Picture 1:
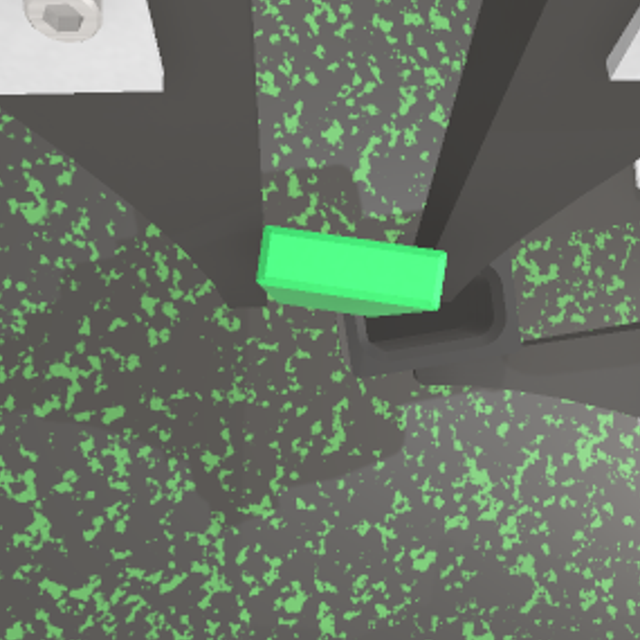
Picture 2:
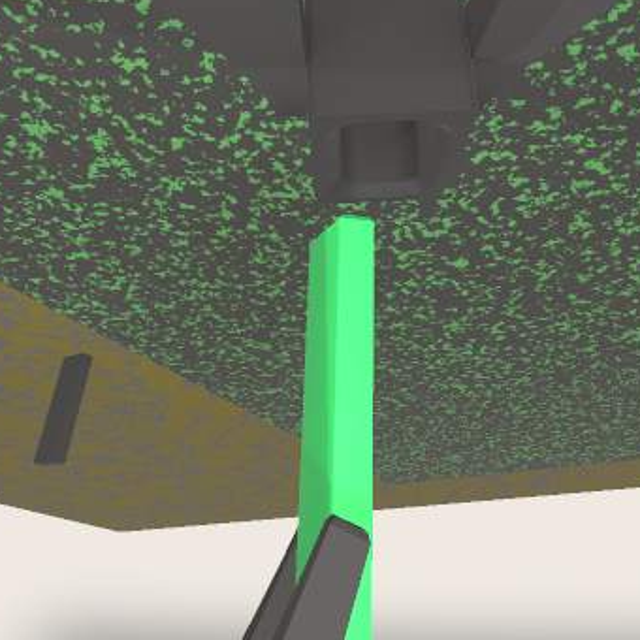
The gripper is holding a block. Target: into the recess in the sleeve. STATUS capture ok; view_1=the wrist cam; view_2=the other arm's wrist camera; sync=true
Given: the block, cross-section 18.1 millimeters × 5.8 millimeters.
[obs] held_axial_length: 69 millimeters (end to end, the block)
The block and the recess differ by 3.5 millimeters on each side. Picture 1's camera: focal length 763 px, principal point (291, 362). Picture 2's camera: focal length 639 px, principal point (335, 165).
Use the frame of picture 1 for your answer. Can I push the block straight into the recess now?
Not yet. Tilt the block's tail end 4° toward the bottom of the picture, pivoting on its leading end. Roll it 18° counterclockwise, as seen from its tail end. Shift the block 20 mm right and 3 mm toward the bottom of the picture. Then slide it straight in.
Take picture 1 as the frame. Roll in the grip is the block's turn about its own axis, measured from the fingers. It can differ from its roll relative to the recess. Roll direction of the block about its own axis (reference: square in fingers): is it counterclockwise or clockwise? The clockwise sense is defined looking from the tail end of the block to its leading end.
Clockwise
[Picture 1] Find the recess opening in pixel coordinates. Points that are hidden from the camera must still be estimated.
(430, 311)
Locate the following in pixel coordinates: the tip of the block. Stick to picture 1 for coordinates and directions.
(327, 294)
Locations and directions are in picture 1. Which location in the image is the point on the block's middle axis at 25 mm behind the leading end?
(332, 288)
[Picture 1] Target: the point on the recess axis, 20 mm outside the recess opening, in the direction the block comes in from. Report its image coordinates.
(453, 317)
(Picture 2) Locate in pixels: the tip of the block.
(340, 228)
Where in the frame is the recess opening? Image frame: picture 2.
(384, 164)
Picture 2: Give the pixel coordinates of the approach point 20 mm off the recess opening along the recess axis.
(394, 304)
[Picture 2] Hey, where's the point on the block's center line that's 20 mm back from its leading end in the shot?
(337, 350)
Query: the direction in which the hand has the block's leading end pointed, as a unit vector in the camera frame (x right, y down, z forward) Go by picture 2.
[0.03, -0.93, 0.36]
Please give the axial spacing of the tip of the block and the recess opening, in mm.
4
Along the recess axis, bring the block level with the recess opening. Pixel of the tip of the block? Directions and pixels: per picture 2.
(339, 208)
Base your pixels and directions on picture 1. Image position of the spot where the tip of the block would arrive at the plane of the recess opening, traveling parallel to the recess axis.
(325, 294)
